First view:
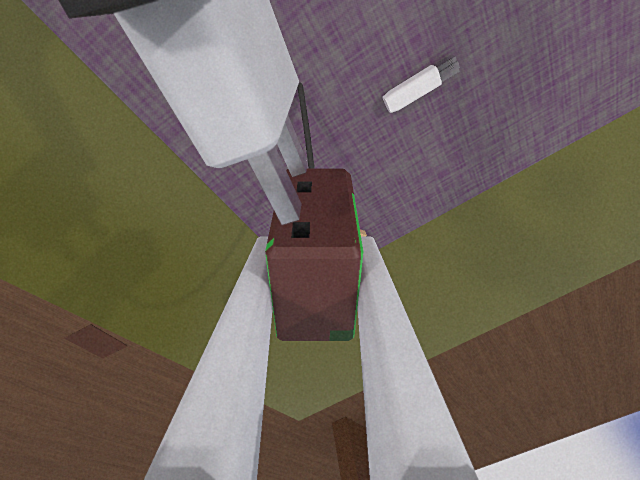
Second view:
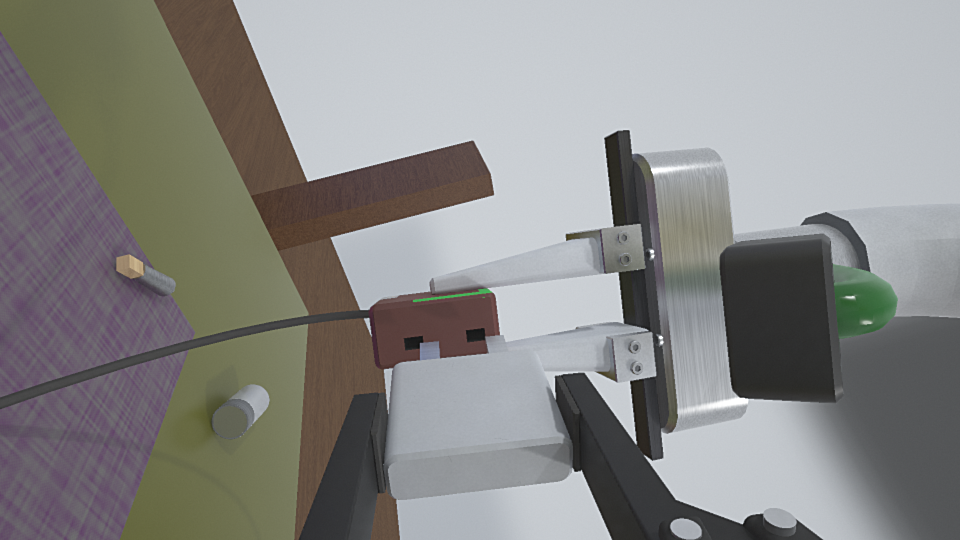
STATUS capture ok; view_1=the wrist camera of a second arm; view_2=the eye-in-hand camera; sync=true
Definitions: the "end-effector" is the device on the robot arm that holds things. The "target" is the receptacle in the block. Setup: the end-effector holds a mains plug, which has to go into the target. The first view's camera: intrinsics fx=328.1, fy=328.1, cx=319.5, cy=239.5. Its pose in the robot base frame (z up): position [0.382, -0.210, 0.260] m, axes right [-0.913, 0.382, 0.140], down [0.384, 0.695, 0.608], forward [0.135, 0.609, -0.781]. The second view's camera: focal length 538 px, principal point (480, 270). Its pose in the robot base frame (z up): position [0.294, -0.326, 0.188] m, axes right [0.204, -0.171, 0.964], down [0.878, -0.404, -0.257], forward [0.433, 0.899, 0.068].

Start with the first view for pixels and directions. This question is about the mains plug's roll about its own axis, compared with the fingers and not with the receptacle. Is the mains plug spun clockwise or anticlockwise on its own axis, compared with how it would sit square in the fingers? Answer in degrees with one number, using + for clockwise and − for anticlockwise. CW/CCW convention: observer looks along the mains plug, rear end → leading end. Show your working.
Across its leading end, its midline runs from (289, 193) to (304, 188)
Square in the fingers, that would run from (289, 193) to (304, 188)
So it's rolled about 0°
Final answer: 0

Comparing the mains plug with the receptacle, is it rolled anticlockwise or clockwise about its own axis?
Clockwise

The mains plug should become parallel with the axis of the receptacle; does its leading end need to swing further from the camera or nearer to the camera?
Further

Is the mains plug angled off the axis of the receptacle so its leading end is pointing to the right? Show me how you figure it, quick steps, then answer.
Leading end at (297, 190)
30 mm back along its center line: (238, 62)
If it were straight, that would be at (290, 51)
The difference has a component of 53.6 px to the left
At about 5.24 px/mm, that's 53.6 / 5.24 = 10.2 mm
Its rear end leans asin(10.2 / 30) = 20° that way, so its leading end points to the right
Final answer: Yes

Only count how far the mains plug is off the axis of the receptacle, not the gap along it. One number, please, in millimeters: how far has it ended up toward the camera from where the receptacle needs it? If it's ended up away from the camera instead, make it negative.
+5.6 mm
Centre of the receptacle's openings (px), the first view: (302, 206)
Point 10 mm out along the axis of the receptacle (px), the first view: (301, 172)
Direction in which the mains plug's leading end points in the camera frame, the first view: [0.34, 0.75, 0.57]
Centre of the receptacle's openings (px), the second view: (445, 339)
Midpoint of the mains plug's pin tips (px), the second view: (462, 343)
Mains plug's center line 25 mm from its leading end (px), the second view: (468, 385)
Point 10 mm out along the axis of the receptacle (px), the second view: (445, 344)
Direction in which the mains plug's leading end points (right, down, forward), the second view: [-0.10, -0.37, 0.92]
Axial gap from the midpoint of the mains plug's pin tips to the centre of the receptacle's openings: 7.9 mm
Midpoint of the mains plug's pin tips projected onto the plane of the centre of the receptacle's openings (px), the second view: (461, 339)
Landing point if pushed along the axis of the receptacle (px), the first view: (298, 217)

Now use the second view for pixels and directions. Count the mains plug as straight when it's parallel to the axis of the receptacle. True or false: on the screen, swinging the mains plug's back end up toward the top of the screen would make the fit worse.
False

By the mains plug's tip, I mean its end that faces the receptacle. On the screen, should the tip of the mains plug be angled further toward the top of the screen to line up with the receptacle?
No
